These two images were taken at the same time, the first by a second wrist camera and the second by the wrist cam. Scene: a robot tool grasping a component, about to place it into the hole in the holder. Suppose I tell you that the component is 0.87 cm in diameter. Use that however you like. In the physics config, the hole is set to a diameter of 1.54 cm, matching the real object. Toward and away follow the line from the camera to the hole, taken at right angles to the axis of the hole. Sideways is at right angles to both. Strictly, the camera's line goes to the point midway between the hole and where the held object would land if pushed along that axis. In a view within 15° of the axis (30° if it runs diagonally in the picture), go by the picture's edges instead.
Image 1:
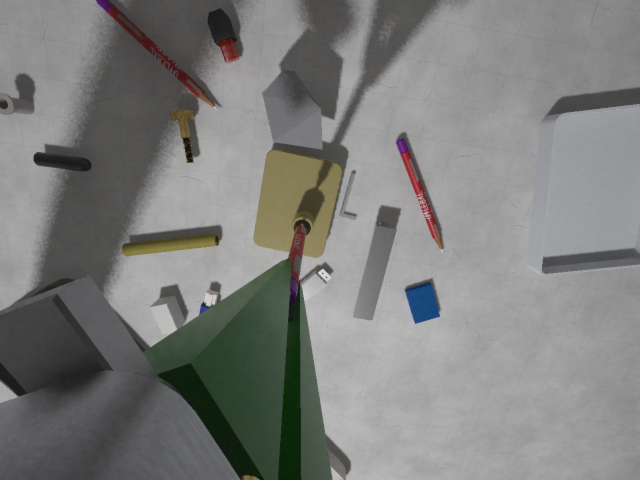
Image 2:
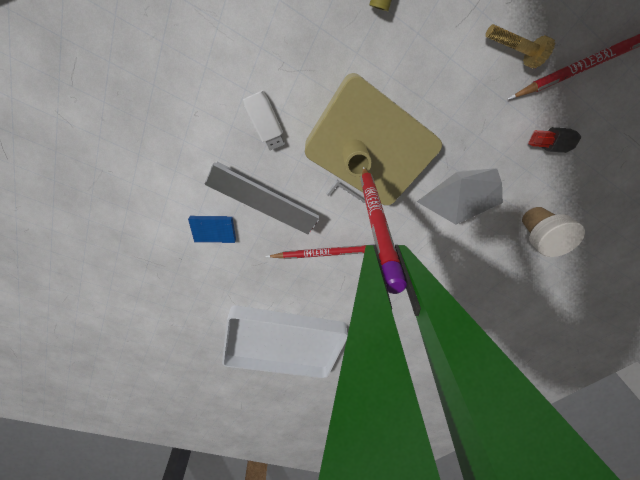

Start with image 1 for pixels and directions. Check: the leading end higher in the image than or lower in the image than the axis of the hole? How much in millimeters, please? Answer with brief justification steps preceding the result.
Leading end at (302, 223), hole at (302, 227)
Gap along the axis ≈ 1.8 mm
Pushed straight in, it lands at (302, 223)
Its miss has a component of 4.6 px toward the top of the picture
Scale that way ≈ 1.1 px/mm
Offset = 4.6 / 1.1 = 4.2 mm
So: 4.2 mm higher

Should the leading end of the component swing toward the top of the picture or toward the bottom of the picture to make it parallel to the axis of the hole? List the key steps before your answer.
Leading end at (302, 223)
50 mm back along its center line: (298, 243)
If it were straight, that would be at (297, 240)
The difference has a component of 2.4 px toward the bottom of the picture
At about 1.34 px/mm, that's 2.4 / 1.34 = 1.8 mm
Its rear end leans asin(1.8 / 50) = 2° that way, so its leading end points toward the top of the picture
So: Down

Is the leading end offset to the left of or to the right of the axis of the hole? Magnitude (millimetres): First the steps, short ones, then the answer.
Leading end at (302, 223), hole at (302, 227)
Gap along the axis ≈ 1.8 mm
Pushed straight in, it lands at (302, 223)
Its miss has a component of 0.3 px to the right
Scale that way ≈ 1.13 px/mm
Offset = 0.3 / 1.13 = 0.3 mm
So: 0.3 mm right

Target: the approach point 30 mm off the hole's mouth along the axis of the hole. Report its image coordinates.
(299, 237)

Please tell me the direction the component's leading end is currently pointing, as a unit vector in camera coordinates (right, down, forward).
[0.00, -0.33, 0.95]

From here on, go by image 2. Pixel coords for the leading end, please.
(363, 167)

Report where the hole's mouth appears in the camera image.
(358, 164)

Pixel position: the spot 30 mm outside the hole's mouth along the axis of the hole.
(364, 181)

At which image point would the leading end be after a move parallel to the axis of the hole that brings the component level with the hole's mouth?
(363, 166)
